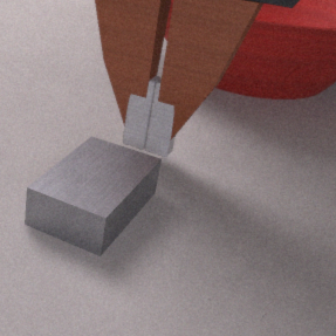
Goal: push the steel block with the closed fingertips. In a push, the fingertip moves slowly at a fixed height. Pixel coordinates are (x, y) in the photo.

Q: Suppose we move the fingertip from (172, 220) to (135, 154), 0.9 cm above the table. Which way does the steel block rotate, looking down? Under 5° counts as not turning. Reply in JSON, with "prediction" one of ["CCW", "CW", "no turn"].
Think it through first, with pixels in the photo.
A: In the photo, it goes mostly up.
The center of mass is at (95, 190).
The push's line passes right of the center of mass.
Pushing up, right of the center of mass, turns it counterclockwise.
Answer: {"prediction": "CCW"}
